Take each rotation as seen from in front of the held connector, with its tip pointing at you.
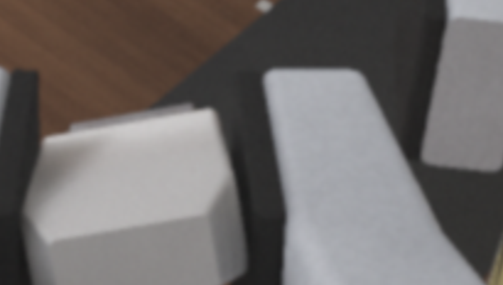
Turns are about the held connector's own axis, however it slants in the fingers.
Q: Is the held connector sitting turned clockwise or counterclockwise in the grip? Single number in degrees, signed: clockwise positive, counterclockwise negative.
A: 11

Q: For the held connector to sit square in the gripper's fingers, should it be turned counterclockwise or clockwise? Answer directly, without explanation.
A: counterclockwise
